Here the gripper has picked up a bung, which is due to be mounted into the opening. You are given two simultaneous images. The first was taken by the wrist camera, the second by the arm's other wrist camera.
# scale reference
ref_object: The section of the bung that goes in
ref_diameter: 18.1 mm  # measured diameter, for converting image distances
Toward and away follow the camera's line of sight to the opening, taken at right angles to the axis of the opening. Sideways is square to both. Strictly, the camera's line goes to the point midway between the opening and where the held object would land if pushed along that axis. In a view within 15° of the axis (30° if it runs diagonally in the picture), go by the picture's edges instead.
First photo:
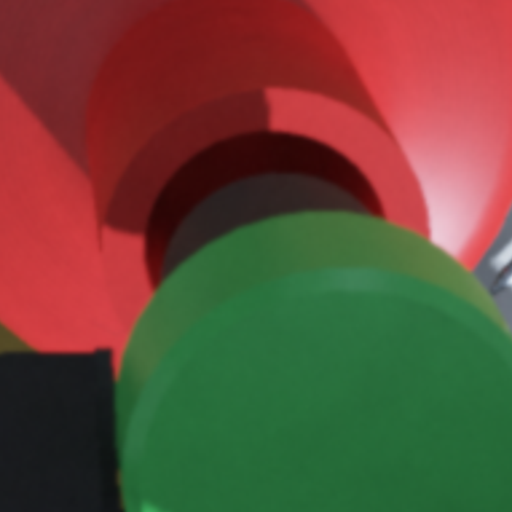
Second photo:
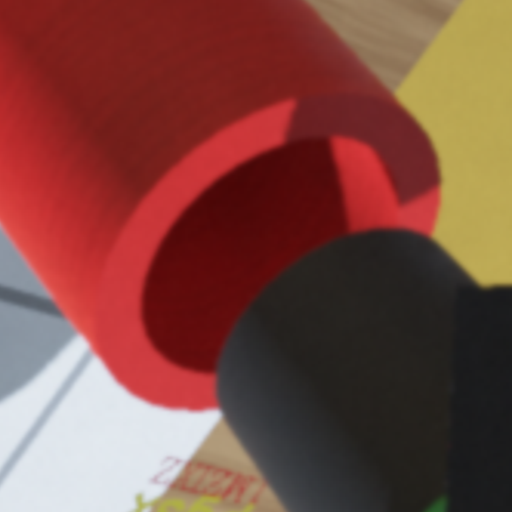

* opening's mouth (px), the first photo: (266, 248)
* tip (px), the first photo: (277, 285)
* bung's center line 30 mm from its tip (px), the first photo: (333, 456)
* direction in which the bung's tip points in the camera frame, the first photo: [0.00, -0.32, 0.95]
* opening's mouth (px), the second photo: (271, 258)
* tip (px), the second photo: (337, 339)
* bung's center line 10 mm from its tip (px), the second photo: (425, 446)
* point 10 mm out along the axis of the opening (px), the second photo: (354, 360)
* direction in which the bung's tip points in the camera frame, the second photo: [-0.47, -0.62, 0.63]
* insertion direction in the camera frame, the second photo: [-0.46, -0.62, 0.63]
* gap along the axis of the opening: 8 mm
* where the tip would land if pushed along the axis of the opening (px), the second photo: (271, 258)
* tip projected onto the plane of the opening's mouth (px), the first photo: (265, 249)
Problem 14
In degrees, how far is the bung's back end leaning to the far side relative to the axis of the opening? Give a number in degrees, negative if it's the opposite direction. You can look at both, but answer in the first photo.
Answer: 0
